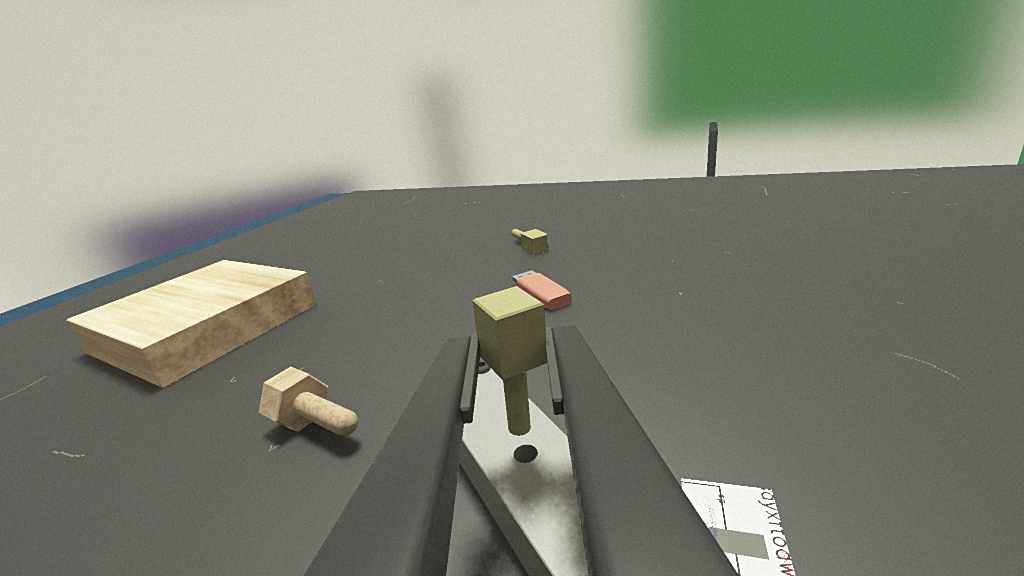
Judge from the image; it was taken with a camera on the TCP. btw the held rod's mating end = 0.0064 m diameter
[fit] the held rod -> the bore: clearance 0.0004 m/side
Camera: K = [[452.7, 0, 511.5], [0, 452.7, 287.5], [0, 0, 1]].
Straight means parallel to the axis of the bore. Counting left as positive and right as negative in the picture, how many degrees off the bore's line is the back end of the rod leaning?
-2°
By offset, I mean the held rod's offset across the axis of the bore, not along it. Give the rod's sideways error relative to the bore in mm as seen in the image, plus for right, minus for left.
-0.7 mm
